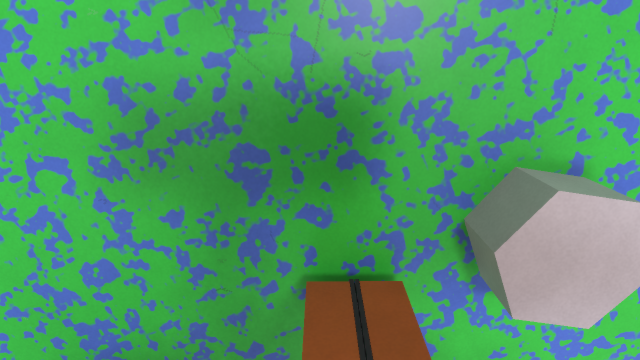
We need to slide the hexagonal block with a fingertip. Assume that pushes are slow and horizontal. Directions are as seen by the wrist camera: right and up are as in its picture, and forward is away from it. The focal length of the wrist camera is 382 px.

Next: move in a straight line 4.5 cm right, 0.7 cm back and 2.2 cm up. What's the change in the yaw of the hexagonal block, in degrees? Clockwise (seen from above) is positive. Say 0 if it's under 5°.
21

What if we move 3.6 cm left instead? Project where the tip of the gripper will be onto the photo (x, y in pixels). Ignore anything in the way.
(233, 297)

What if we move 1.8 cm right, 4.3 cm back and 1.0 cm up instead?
(468, 315)
